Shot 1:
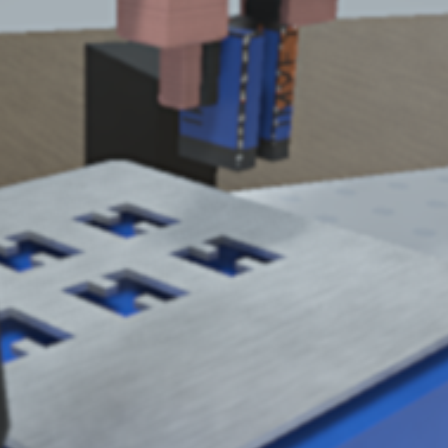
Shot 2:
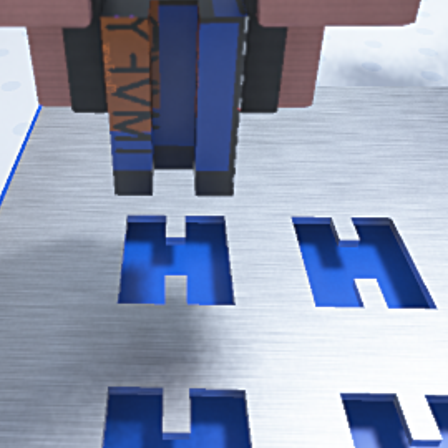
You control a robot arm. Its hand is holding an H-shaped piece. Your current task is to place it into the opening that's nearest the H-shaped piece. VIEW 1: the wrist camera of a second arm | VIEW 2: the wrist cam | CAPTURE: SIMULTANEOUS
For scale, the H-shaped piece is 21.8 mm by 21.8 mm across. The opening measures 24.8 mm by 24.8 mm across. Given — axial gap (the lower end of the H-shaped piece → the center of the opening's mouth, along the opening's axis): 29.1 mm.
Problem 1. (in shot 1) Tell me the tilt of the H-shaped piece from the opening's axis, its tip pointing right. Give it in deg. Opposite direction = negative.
0.0

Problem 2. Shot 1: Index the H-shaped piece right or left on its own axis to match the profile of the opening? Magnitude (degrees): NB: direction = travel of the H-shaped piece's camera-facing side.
0.0°

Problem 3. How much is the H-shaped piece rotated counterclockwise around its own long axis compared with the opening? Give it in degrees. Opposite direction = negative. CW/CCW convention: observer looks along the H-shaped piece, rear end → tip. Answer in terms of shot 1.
0.0

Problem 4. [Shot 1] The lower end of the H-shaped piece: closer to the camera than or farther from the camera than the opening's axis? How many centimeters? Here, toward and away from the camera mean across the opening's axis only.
0.0 cm
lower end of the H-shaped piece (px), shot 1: [233, 156]
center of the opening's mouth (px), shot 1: [227, 255]
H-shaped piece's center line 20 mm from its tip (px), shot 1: [238, 84]
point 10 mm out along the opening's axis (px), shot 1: [228, 222]
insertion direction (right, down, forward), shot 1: [-0.05, 0.89, 0.46]
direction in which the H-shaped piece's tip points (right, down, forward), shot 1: [-0.05, 0.88, 0.46]
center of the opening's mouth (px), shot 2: [175, 255]
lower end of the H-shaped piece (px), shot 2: [173, 157]
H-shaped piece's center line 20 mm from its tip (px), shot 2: [173, 71]
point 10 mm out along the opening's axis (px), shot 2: [175, 224]
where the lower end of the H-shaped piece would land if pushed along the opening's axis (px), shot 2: [173, 255]
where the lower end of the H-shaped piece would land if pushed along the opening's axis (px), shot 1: [228, 255]

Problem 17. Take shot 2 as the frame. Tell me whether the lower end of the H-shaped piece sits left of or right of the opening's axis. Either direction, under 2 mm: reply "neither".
neither
